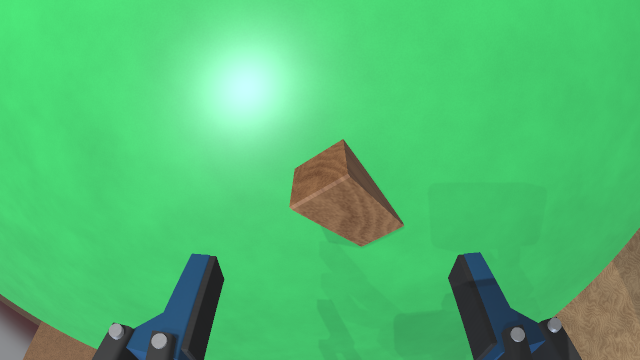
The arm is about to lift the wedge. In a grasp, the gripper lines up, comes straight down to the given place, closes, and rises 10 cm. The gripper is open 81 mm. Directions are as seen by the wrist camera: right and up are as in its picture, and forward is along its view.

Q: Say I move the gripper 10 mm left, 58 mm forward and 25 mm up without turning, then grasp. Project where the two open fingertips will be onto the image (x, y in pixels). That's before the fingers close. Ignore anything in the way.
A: [235, 189] and [389, 189]

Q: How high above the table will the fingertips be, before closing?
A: 13 mm

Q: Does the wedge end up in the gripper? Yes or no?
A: Yes

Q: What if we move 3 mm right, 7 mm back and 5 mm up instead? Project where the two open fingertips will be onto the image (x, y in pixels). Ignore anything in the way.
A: [223, 260] and [470, 257]

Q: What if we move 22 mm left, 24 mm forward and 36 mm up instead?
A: [189, 167] and [381, 167]

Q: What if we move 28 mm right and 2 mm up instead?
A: [301, 265] and [514, 254]

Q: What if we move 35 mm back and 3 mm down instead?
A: [179, 315] and [502, 309]
